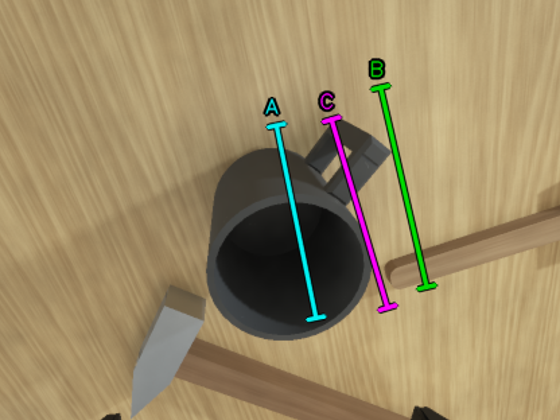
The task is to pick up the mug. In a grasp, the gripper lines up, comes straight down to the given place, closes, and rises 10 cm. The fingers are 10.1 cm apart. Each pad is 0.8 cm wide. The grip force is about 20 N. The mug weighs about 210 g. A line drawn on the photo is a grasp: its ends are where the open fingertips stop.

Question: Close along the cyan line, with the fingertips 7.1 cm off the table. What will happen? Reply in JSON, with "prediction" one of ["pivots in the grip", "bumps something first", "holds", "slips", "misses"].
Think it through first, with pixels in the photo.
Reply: Open fingertips: [276, 125] and [316, 318]
Way in: clear.
The fingers overlap it by 2.3 cm from their tips.
Width at the pads: 7.1 cm
Once gripped, the pads press on it head-on.
Weight: about 210 g
Center of mass: [283, 221], 0.8 cm horizontally from the middle of where it's gripped
The pads can hold that.
Answer: {"prediction": "holds"}
